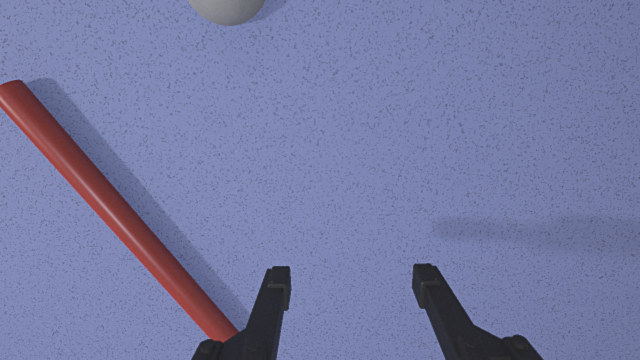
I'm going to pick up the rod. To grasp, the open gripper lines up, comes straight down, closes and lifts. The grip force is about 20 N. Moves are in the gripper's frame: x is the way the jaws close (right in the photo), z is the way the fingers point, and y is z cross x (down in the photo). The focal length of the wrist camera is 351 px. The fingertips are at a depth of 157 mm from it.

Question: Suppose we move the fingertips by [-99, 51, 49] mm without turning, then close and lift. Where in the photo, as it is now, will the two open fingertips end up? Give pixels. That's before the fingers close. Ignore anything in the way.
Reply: [146, 304] and [231, 303]

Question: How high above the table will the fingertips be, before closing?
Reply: 13 mm

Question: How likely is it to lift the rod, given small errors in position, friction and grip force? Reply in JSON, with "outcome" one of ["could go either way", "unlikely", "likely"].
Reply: {"outcome": "unlikely"}
